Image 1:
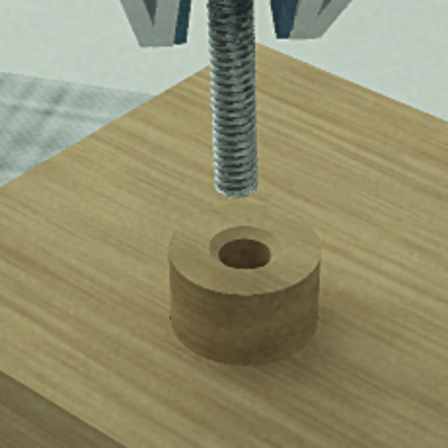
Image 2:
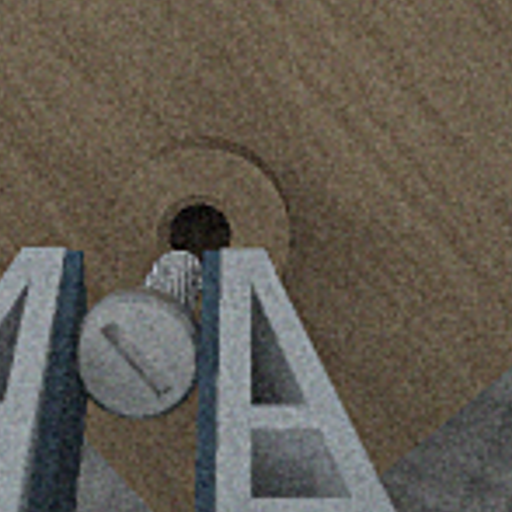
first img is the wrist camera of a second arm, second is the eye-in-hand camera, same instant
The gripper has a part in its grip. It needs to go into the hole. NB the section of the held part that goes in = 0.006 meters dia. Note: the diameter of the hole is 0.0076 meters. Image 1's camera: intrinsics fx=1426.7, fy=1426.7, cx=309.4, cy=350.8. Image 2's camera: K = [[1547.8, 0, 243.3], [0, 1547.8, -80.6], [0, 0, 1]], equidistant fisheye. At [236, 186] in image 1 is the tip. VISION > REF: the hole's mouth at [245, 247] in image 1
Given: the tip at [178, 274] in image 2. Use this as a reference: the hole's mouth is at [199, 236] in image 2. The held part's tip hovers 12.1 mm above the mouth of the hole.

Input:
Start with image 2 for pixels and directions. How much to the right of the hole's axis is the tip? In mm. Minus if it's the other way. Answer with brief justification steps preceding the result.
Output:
Tip at [178, 274], hole at [199, 236]
Gap along the axis ≈ 12.1 mm
Pushed straight in, it lands at [185, 256]
Its miss has a component of 13.9 px to the left
Scale that way ≈ 8.37 px/mm
Offset = 13.9 / 8.37 = 1.7 mm
So: -1.7
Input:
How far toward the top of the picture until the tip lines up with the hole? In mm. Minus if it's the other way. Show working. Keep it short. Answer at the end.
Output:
Tip at [178, 274], hole at [199, 236]
Gap along the axis ≈ 12.1 mm
Pushed straight in, it lands at [185, 256]
Its miss has a component of 19.9 px toward the bottom of the picture
Scale that way ≈ 8.21 px/mm
Offset = 19.9 / 8.21 = 2.4 mm
So: +2.4
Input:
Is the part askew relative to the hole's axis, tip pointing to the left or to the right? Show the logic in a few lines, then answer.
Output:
Tip at [178, 274]
30 mm back along its center line: [149, 333]
If it were straight, that would be at [158, 333]
The difference has a component of 9.2 px to the left
At about 10.77 px/mm, that's 9.2 / 10.77 = 0.9 mm
Its rear end leans asin(0.9 / 30) = 2° that way, so its tip points to the right
So: Right
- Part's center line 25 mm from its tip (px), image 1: [231, 19]
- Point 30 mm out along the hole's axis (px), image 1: [246, 59]
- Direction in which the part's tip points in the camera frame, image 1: [-0.01, 0.75, 0.66]
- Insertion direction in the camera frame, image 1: [-0.03, 0.76, 0.65]
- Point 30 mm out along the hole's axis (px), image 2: [184, 283]
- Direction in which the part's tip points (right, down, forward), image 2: [0.05, 0.05, 1.00]
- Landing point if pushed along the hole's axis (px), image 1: [236, 258]
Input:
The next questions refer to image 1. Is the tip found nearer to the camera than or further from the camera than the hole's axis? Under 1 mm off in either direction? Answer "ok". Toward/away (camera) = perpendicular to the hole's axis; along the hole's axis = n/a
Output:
Nearer
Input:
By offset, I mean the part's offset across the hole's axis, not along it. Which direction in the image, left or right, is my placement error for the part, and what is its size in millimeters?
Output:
Left, 1.2 mm
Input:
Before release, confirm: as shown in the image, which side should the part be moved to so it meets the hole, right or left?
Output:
Right
